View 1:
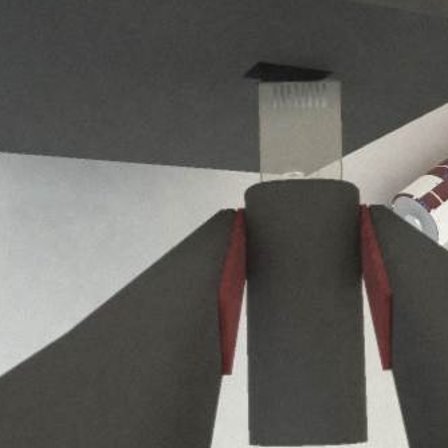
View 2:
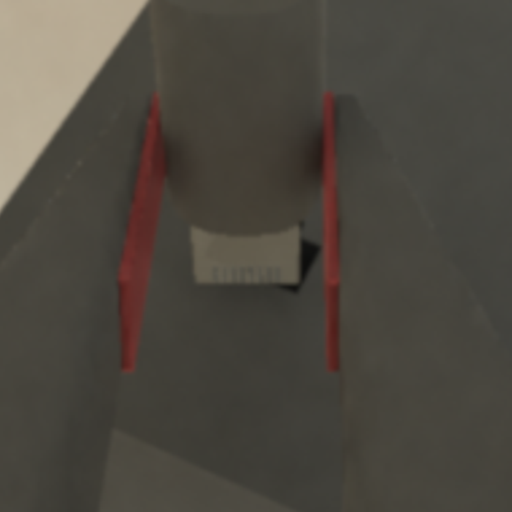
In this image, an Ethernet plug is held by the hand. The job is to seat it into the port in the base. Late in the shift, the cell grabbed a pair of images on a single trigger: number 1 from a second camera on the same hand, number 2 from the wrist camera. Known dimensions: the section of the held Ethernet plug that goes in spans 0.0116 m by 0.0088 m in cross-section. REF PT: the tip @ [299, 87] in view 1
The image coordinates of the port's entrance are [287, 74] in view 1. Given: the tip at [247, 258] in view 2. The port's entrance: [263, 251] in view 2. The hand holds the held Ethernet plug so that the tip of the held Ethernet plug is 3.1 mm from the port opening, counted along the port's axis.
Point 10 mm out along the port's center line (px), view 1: [289, 139]
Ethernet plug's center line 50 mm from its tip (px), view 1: [308, 435]
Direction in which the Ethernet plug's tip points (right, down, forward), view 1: [-0.03, -0.99, 0.12]
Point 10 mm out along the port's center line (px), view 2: [261, 203]
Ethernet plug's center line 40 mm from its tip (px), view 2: [239, 33]
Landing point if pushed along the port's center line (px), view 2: [248, 273]
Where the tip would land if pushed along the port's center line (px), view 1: [298, 67]
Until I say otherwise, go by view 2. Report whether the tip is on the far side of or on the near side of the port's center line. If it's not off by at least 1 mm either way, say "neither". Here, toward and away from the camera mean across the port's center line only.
Near side
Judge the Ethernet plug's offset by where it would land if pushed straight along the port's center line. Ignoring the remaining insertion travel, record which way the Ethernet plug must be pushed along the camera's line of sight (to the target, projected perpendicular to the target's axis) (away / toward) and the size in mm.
Away, 2.9 mm
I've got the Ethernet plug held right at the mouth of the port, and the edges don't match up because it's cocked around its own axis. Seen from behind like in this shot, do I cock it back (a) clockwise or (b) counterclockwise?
a
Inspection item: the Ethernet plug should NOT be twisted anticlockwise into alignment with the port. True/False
True
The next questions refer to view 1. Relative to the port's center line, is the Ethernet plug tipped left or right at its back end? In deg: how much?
0°
